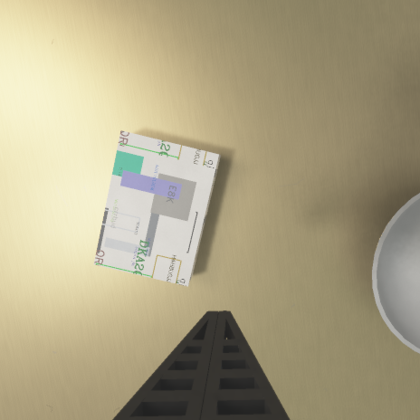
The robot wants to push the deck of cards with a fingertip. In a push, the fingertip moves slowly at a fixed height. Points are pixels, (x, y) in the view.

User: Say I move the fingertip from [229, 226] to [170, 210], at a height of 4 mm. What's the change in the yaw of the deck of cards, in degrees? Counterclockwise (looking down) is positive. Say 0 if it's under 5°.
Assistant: 0
